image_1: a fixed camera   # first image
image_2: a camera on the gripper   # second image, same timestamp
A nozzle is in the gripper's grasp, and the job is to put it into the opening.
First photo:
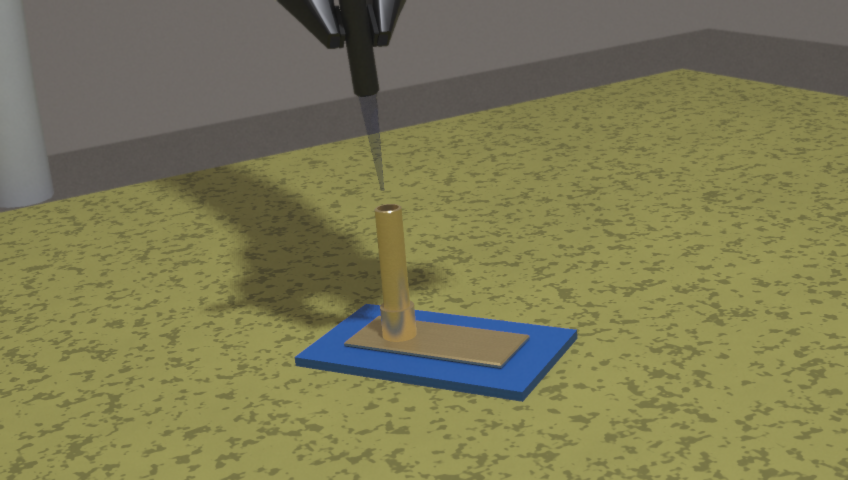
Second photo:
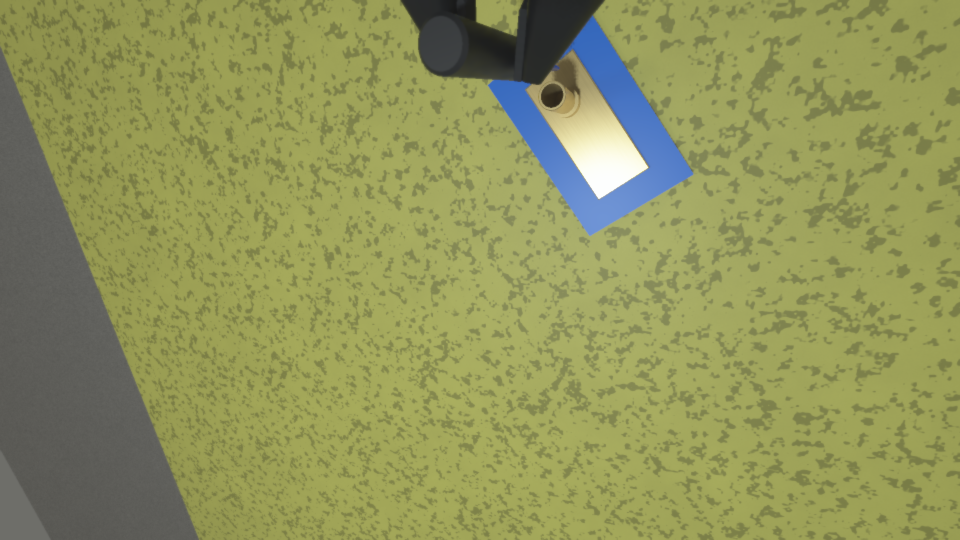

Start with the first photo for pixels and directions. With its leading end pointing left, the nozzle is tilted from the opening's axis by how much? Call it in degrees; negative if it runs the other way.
-3

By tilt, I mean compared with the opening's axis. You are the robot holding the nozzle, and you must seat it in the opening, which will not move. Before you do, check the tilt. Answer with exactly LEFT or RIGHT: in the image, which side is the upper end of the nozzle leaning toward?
LEFT

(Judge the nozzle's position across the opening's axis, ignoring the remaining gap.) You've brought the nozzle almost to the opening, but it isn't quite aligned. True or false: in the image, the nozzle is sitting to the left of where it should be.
True

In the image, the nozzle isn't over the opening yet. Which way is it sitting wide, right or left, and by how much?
Left, 1.8 mm

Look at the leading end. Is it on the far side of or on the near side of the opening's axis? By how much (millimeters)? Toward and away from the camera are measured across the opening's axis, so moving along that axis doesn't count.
Far side, 10.9 mm

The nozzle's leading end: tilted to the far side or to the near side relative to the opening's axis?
Far side
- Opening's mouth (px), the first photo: x=387, y=207
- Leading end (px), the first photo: x=382, y=190
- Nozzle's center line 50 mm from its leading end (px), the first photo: x=367, y=93
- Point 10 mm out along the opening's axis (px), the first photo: x=386, y=187
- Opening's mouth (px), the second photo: x=551, y=95
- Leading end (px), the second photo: x=557, y=68
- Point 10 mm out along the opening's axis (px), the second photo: x=548, y=94
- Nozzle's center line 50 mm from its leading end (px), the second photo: x=524, y=61
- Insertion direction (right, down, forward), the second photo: [0.31, -0.32, 0.90]
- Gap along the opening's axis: 5.7 mm
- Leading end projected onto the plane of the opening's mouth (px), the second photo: x=558, y=70
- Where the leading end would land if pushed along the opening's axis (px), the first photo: x=383, y=201

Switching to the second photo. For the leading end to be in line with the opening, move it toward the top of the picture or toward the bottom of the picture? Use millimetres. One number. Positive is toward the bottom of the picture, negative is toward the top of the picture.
10.8

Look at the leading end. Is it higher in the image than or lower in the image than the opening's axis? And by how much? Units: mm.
Higher, 10.8 mm

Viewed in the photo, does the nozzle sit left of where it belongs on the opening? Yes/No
No
